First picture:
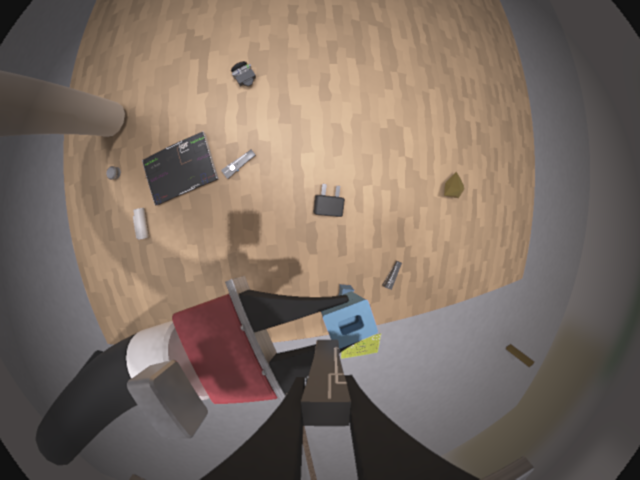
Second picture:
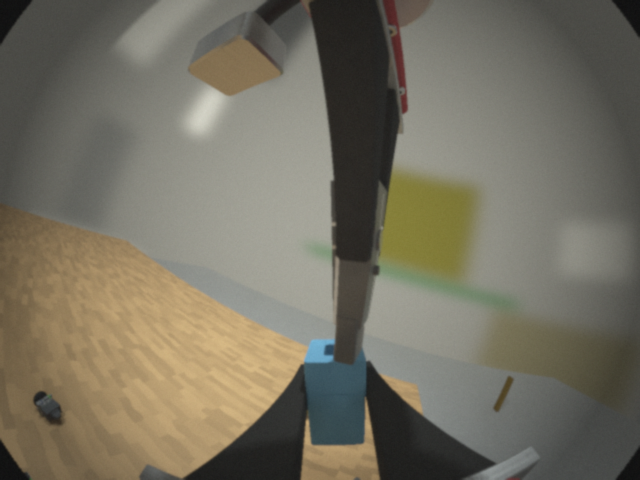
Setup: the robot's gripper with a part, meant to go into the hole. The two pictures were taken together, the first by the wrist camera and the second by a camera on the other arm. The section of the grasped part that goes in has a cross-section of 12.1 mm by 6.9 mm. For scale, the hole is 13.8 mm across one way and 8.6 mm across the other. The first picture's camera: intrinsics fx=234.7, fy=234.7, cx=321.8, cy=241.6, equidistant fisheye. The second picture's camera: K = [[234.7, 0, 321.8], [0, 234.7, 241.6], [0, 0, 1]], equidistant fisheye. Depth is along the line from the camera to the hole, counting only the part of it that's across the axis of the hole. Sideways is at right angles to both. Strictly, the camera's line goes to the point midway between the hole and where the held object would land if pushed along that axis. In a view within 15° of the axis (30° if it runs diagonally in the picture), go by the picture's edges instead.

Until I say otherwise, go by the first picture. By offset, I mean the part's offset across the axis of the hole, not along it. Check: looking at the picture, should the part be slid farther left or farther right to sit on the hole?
Farther right
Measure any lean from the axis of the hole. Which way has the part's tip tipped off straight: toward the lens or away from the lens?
Toward the lens, by 5.6°.
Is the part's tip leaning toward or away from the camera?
It's leaning toward the camera.
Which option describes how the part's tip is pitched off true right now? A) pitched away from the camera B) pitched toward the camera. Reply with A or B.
B
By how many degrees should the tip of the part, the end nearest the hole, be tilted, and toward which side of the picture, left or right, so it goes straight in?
9.6° to the left
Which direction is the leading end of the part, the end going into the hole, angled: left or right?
right
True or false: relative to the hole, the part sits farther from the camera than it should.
True
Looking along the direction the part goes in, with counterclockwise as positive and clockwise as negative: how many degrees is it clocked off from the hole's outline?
-18.8°
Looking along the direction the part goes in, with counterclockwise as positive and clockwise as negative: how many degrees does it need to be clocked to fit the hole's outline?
18.8°
